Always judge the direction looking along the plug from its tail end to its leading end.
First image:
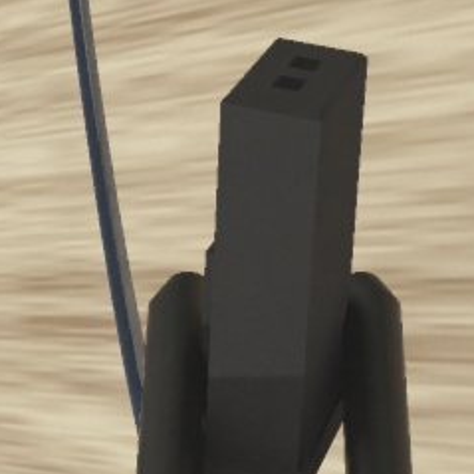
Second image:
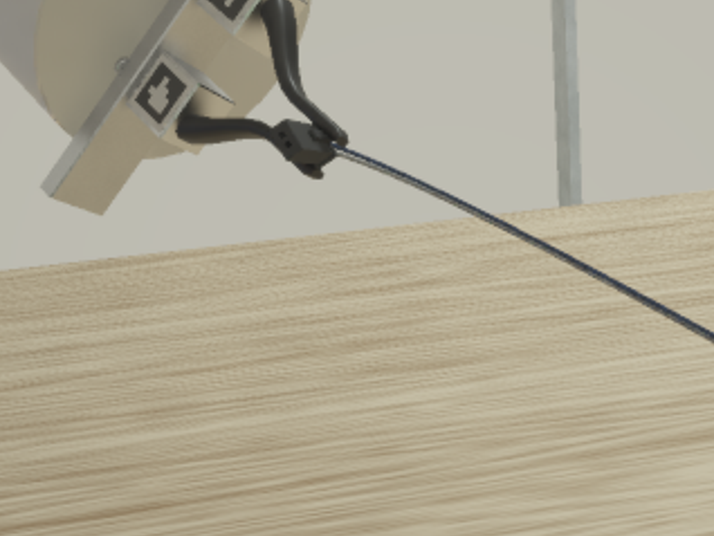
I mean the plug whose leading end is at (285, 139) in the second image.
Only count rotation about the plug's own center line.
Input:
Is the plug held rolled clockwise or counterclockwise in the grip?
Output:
counterclockwise

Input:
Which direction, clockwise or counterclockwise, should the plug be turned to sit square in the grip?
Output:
clockwise

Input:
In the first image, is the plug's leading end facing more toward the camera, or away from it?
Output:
toward
